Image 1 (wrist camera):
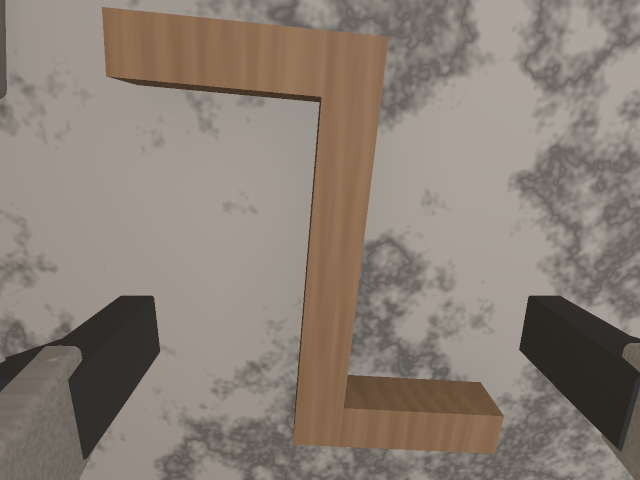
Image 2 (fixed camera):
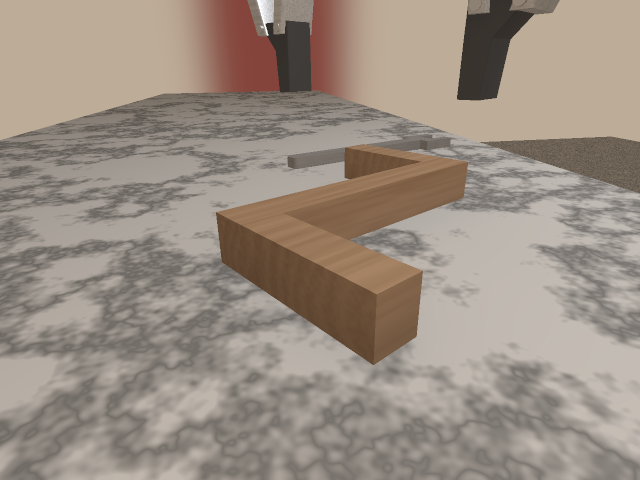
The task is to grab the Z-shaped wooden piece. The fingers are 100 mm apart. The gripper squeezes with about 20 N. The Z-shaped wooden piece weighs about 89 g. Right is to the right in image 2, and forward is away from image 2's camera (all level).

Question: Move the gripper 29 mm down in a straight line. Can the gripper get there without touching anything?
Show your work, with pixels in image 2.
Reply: Path of the gripper's tip: (370, 94) to (368, 154)
Height above the table: 67 mm to 38 mm
Nothing is in the way.
Answer: Yes.
